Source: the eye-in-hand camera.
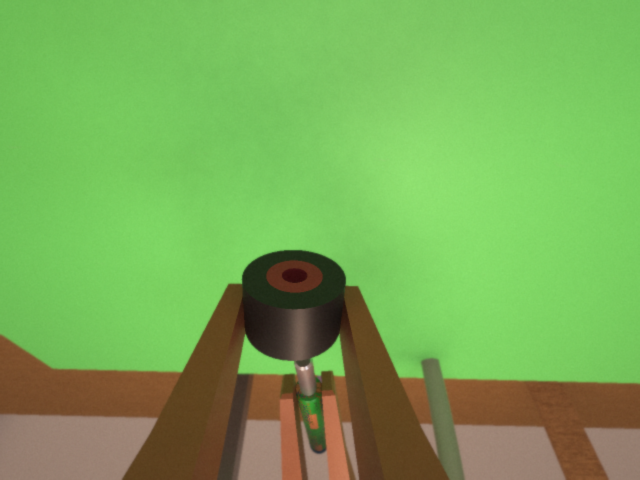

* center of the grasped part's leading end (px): (293, 324)
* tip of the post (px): (303, 360)
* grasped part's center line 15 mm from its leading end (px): (294, 291)
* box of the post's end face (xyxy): [295, 353, 310, 367]
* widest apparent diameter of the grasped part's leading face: 95 px
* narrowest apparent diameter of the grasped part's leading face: 67 px
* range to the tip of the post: 14.8 cm
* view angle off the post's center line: 26°
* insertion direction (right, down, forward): [0.05, 0.72, 0.69]
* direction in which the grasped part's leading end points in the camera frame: [-0.06, 0.88, 0.46]
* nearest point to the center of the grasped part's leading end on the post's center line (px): (295, 322)
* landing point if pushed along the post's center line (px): (300, 362)
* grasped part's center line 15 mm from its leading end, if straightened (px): (288, 300)
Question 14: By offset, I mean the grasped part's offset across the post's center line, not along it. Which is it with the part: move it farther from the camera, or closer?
Move it farther from the camera, 0.7 mm.
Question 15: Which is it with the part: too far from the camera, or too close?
Too close to the camera, 0.7 mm.
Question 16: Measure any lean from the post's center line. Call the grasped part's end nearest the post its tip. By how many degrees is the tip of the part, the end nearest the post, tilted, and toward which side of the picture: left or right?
10° to the left
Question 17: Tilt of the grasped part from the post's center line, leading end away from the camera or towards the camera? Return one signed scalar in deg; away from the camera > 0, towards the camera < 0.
-14
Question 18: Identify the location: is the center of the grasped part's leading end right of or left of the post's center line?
left
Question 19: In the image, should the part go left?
No
